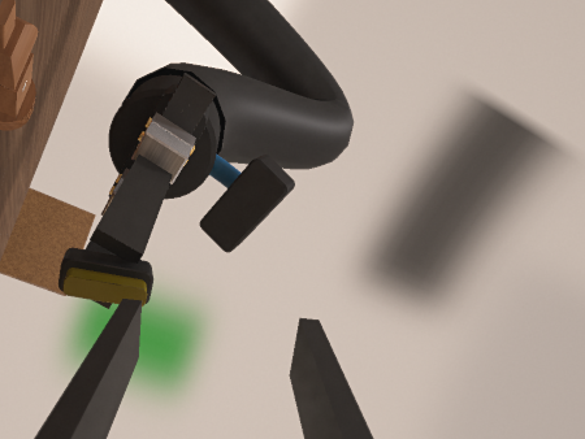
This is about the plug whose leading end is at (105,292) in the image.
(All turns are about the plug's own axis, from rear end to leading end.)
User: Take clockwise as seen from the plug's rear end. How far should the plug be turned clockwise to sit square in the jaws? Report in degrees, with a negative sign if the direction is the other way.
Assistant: -18
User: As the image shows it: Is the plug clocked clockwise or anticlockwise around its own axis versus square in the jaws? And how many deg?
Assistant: anticlockwise, 18°
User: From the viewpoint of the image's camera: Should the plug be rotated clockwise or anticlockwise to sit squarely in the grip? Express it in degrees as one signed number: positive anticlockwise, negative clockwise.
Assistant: -18
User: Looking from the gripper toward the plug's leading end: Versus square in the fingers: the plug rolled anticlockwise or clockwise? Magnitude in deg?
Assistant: clockwise, 18°
